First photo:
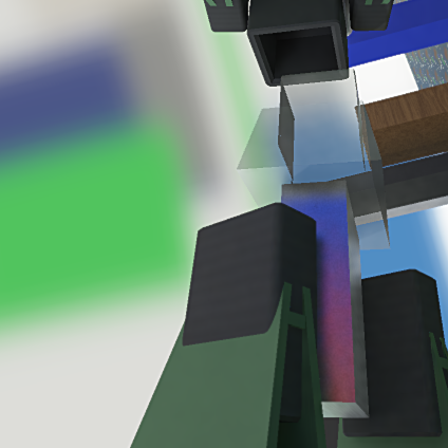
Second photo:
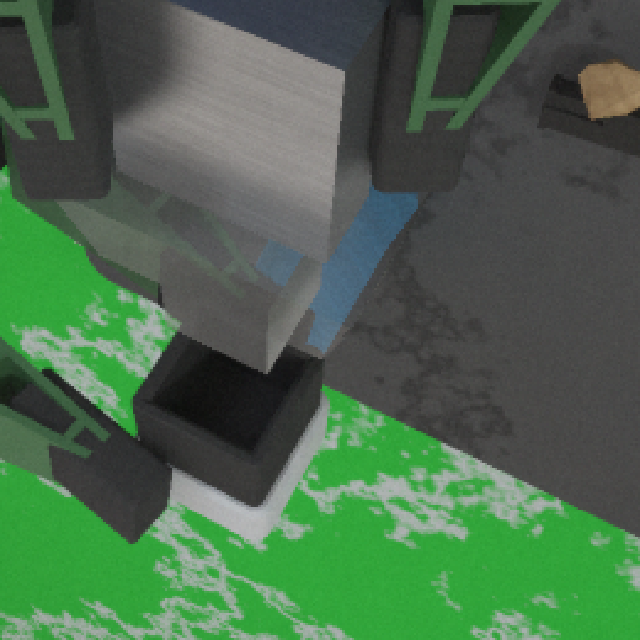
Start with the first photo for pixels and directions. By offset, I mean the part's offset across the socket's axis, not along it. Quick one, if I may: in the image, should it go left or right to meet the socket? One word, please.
left

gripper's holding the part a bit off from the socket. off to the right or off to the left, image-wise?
to the right

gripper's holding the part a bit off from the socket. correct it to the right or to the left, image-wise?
to the left

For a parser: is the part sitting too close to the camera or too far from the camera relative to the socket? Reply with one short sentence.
It is too close to the camera.

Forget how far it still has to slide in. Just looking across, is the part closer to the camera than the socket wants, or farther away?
closer

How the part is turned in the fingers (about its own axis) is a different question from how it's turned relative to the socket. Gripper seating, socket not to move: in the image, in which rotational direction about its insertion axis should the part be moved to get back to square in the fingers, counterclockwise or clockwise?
Counterclockwise

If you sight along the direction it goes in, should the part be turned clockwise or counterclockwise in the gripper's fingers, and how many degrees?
Counterclockwise, 30.0 degrees
